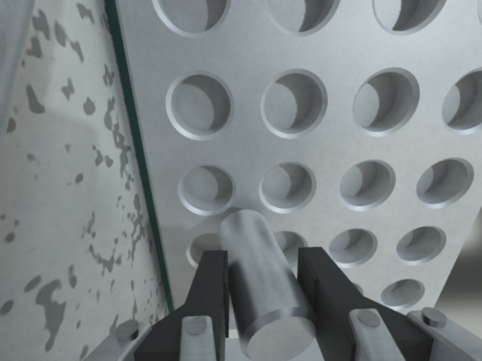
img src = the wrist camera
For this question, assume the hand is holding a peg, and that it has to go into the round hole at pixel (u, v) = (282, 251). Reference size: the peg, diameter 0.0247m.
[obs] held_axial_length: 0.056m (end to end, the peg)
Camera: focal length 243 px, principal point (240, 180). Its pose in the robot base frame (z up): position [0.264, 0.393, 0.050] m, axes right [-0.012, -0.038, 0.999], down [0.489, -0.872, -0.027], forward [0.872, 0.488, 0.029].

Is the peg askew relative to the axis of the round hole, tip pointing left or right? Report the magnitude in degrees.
9° left
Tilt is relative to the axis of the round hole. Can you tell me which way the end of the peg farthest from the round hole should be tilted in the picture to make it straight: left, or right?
Left
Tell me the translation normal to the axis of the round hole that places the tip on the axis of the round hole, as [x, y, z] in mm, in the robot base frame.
[17.5, -12.6, 22.8]
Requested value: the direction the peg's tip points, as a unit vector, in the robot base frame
[0.57, 0.80, -0.17]
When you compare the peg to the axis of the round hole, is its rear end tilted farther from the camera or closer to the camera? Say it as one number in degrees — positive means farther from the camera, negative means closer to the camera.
2
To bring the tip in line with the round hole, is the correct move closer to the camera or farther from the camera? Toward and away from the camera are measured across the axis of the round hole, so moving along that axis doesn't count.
Farther
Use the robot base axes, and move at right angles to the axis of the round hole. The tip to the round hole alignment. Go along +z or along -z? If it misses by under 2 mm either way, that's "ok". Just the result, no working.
+z
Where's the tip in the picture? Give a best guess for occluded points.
(242, 229)
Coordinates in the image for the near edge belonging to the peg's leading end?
(238, 211)
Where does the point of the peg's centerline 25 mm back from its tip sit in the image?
(255, 265)
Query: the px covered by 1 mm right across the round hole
1.8
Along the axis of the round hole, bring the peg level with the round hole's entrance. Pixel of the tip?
(241, 220)
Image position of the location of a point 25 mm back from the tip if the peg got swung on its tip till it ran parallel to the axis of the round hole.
(245, 266)
